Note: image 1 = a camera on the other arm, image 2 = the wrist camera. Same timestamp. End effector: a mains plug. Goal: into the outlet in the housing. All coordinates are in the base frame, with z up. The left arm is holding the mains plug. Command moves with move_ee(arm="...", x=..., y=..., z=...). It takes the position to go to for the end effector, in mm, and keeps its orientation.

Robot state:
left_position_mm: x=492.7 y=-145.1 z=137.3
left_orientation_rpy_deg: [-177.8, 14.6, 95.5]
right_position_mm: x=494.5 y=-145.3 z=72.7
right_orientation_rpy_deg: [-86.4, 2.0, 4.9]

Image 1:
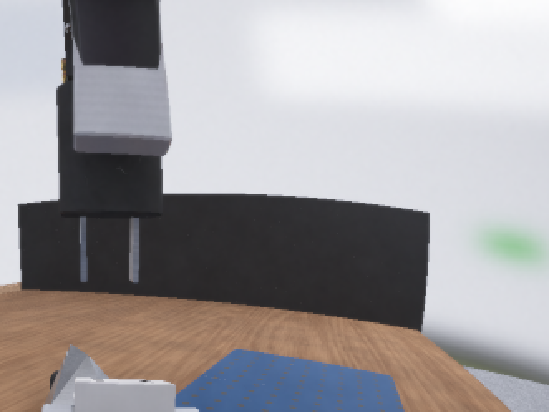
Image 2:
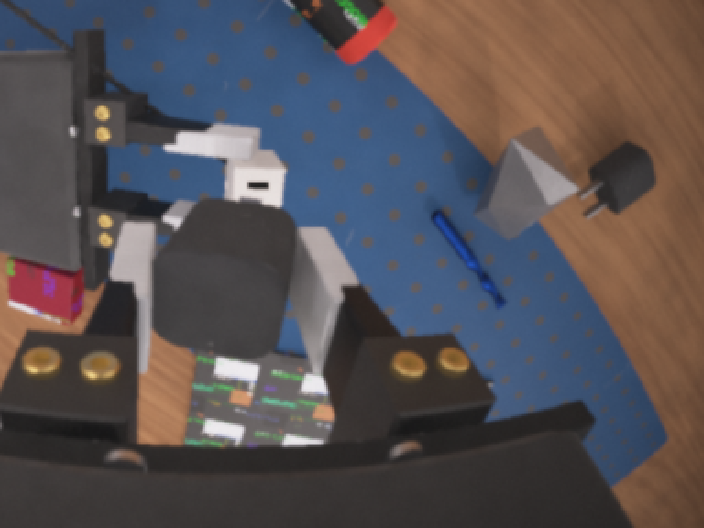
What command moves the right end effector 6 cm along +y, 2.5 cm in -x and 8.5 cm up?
move_ee(arm="right", x=469.5, y=-85.3, z=157.7)
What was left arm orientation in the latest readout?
[-177.8, 14.6, 95.5]
